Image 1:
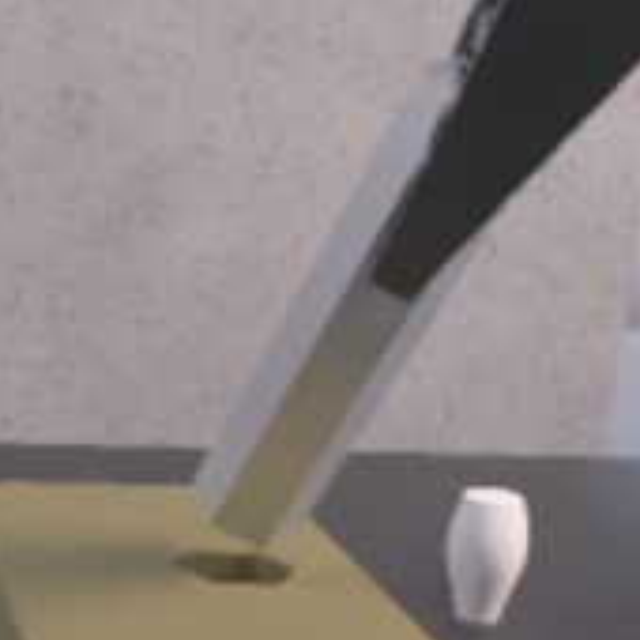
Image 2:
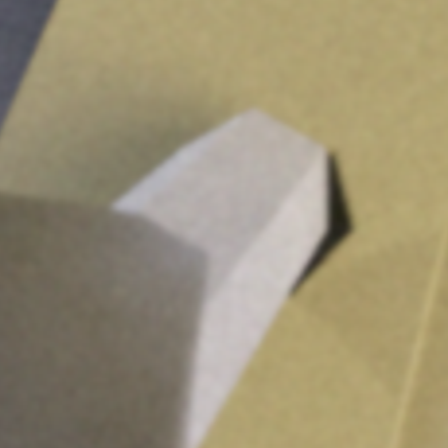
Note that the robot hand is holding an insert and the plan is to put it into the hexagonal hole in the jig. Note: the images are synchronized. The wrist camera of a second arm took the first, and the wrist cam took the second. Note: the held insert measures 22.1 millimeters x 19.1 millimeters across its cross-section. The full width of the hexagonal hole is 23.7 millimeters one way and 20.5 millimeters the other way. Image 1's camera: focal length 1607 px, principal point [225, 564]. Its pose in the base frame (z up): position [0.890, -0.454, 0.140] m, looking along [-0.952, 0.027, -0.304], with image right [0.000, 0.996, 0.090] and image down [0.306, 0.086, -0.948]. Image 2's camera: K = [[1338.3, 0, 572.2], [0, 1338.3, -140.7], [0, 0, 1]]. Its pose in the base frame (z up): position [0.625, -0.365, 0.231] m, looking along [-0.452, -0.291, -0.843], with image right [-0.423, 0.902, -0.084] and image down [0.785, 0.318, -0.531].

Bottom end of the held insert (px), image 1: [246, 504]
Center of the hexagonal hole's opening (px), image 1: [235, 565]
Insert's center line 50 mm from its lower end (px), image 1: [362, 310]
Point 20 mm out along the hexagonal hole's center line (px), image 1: [245, 464]
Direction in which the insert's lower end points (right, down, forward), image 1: [-0.38, 0.63, 0.68]
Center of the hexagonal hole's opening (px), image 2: [273, 213]
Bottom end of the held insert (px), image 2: [253, 189]
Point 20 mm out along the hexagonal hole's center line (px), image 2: [231, 166]
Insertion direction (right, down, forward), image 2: [0.08, 0.53, 0.84]
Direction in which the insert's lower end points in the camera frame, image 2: [-0.02, -0.01, 1.00]
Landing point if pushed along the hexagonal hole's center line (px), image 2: [278, 217]
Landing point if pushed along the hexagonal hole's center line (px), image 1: [240, 566]
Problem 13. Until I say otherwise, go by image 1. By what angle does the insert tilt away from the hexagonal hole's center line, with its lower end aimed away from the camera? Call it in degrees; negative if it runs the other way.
28
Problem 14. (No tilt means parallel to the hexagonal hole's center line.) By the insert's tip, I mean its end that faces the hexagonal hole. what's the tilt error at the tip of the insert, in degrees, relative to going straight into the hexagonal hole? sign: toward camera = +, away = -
-28°
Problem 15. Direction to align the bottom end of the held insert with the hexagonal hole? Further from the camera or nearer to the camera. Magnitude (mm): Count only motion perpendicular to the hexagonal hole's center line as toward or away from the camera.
Further, 0.1 mm
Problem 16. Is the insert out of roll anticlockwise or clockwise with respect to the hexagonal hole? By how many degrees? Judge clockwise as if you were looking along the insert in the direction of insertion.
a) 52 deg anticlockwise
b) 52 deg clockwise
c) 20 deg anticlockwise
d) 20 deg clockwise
d
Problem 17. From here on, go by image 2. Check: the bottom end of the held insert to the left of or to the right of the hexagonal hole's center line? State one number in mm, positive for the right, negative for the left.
0.8
